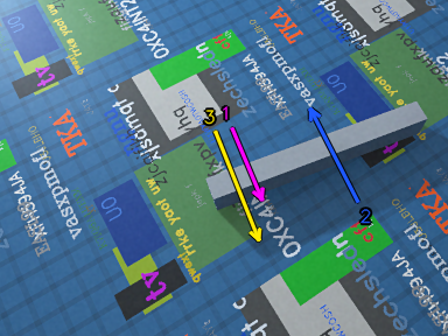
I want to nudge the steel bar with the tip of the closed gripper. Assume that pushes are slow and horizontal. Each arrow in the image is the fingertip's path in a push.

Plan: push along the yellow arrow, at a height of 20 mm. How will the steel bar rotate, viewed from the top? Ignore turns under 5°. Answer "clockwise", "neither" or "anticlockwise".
anticlockwise
